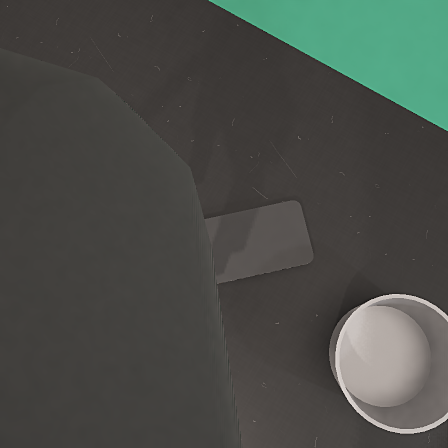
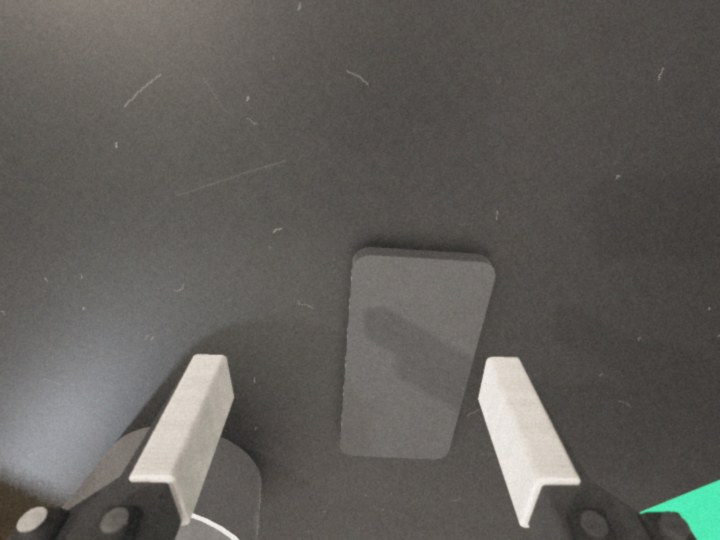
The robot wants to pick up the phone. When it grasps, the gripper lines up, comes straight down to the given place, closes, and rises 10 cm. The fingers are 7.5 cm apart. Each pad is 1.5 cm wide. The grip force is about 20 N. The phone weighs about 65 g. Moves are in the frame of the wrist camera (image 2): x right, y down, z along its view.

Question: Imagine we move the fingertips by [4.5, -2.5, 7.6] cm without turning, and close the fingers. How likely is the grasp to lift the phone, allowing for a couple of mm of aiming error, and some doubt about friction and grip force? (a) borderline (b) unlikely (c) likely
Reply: b

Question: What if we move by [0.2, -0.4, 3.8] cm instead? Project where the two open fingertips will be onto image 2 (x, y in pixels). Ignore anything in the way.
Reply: [266, 342] and [458, 344]

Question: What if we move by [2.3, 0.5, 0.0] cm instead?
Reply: [306, 392] and [557, 394]
